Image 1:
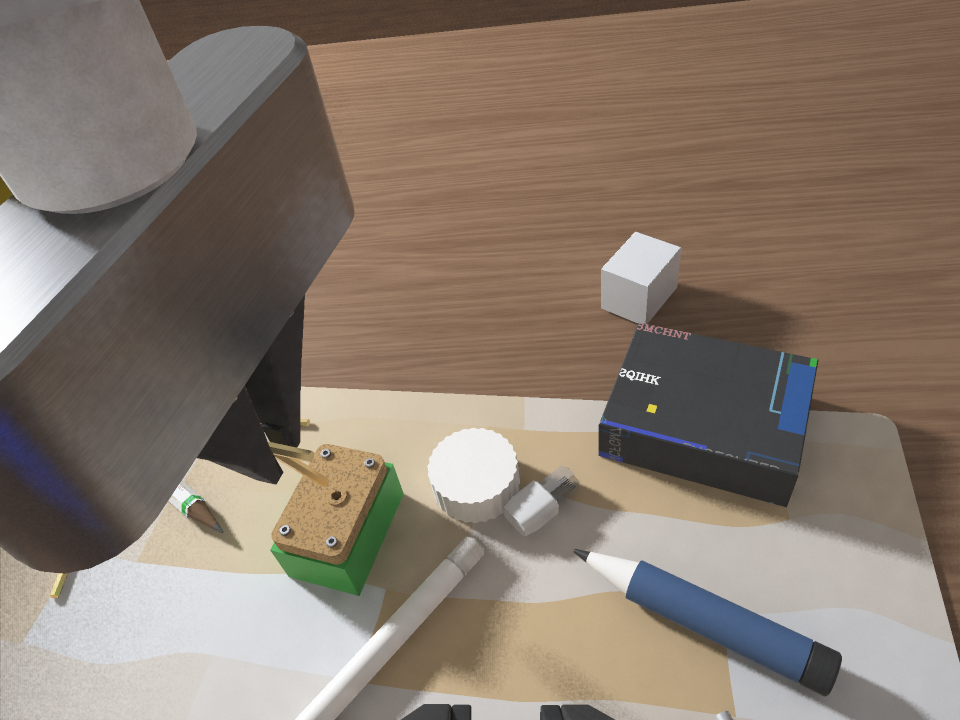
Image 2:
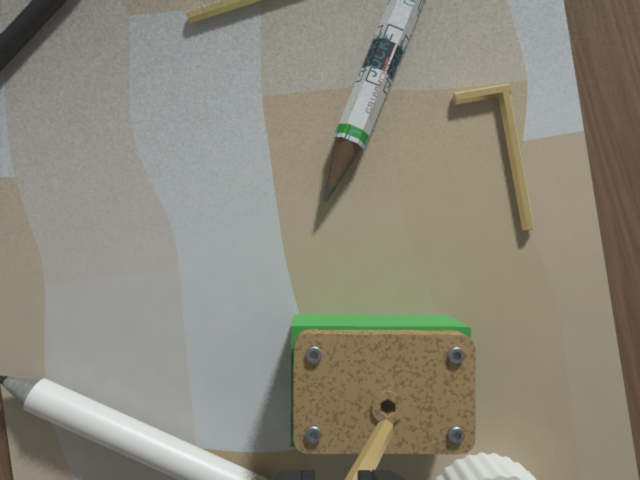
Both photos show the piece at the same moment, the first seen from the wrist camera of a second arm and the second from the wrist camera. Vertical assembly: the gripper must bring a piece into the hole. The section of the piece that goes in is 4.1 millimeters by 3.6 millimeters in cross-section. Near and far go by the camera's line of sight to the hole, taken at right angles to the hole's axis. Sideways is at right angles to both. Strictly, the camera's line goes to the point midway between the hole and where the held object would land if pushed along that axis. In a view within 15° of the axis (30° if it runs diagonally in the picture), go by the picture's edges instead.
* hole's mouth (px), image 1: (336, 495)
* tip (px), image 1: (324, 482)
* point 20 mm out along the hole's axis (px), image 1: (323, 469)
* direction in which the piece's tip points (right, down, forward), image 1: [0.22, 0.40, 0.89]
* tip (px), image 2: (385, 427)
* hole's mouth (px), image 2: (387, 408)
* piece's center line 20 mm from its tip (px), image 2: (368, 460)
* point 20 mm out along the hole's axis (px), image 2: (400, 436)
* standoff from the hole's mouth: 14 mm
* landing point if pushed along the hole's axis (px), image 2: (378, 408)
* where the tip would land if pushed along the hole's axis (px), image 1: (333, 500)

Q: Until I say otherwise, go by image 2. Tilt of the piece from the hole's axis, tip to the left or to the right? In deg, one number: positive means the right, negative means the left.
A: 17

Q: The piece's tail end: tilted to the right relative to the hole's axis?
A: no

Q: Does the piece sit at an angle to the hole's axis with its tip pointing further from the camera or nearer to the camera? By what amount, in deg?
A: further, 8 deg

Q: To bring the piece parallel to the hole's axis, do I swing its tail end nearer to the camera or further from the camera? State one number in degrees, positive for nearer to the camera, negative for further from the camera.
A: -8

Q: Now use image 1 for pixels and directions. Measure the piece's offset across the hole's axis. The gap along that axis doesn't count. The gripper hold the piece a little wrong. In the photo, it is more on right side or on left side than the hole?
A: Left side

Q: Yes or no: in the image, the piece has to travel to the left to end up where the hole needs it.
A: No
